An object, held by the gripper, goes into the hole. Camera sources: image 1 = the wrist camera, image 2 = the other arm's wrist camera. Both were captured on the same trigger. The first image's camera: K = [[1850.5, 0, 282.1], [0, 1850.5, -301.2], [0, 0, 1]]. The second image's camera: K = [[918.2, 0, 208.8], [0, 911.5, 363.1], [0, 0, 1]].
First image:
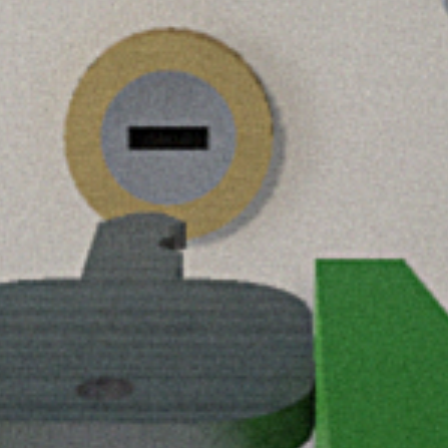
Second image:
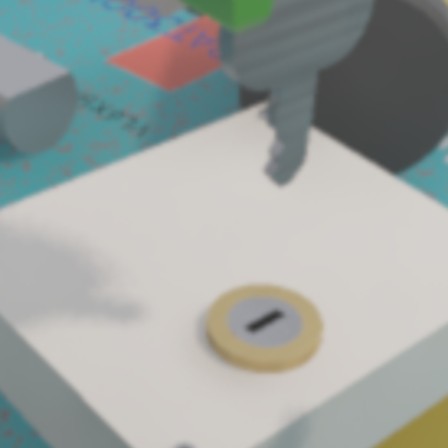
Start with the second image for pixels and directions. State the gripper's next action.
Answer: It's lined up and straight, so slide it straight in.
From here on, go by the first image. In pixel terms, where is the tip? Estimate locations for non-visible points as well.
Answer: (148, 225)
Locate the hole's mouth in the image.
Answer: (168, 137)
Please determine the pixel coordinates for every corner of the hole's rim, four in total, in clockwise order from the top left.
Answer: (127, 125), (209, 125), (209, 149), (127, 149)
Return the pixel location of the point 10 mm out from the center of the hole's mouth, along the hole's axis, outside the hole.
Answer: (162, 162)
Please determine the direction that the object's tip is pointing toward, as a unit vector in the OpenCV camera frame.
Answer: [0.00, -0.01, 1.00]
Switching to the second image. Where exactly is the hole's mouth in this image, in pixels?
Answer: (265, 321)
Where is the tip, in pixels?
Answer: (280, 181)
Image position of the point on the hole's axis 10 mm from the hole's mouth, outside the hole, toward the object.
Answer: (269, 280)
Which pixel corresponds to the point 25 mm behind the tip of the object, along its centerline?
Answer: (297, 37)
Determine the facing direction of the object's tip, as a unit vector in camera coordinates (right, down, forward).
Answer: [-0.04, 0.71, 0.71]
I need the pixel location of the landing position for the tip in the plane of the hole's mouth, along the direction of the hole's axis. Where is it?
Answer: (265, 321)
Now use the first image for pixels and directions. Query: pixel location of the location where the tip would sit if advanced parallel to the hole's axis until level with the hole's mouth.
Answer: (168, 136)
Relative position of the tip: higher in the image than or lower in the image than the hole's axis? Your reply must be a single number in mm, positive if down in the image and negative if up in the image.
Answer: -0.1
